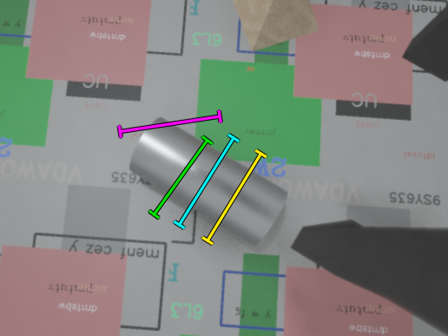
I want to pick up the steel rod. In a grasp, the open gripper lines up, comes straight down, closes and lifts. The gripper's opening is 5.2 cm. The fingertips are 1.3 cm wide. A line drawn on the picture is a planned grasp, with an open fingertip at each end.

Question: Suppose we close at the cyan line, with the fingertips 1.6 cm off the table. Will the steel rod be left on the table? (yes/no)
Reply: no
